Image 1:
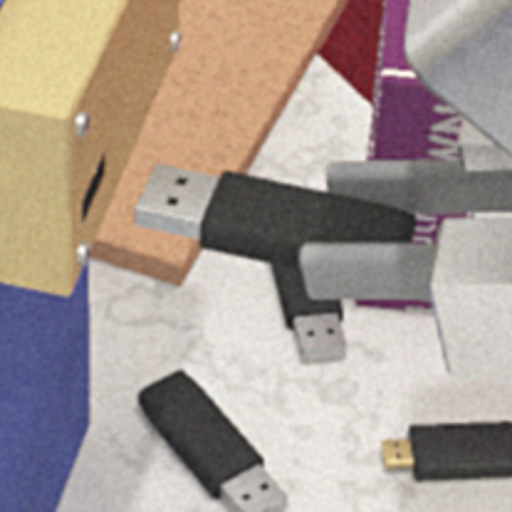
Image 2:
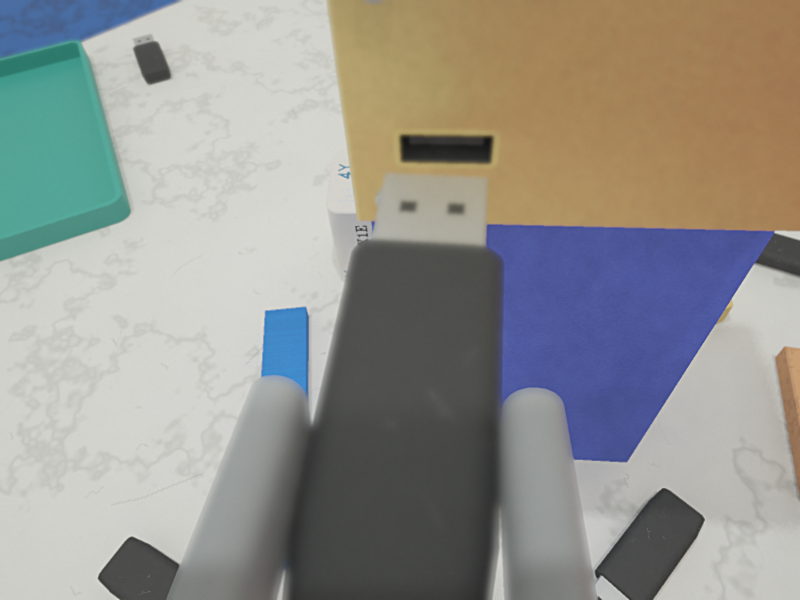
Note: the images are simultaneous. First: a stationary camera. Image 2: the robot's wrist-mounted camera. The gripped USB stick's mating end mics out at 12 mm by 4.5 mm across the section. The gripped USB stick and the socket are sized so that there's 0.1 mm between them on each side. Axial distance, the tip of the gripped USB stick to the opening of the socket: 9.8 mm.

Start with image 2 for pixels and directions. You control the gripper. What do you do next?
Tilt the gripped USB stick's tail end 2 degrees right, pivoting on its tip. Shift the gripped USB stick 1 mm right and 2 mm away from the camera. Then guide it straight in.
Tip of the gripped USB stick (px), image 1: (145, 193)
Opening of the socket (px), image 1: (93, 187)
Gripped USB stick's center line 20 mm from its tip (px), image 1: (255, 218)
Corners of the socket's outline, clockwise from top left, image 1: (103, 155), (103, 174), (82, 221), (82, 201)
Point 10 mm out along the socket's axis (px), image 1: (147, 198)
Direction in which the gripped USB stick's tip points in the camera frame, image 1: [-0.96, -0.19, 0.18]
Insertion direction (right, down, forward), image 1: [-0.97, -0.18, 0.14]
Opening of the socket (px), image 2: (446, 149)
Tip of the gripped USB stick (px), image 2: (436, 188)
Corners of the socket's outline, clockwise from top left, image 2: (398, 133), (494, 134), (491, 164), (400, 162)
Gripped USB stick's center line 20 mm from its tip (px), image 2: (419, 324)
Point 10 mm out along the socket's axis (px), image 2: (443, 202)
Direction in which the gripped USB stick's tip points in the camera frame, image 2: [0.12, -0.78, 0.61]
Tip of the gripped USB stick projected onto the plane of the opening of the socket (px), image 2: (439, 136)
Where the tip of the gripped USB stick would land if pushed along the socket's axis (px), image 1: (91, 183)
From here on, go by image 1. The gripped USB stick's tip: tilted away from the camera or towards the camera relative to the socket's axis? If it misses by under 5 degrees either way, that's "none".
none
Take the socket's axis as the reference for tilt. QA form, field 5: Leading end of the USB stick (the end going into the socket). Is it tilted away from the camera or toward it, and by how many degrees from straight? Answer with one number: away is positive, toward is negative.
2°
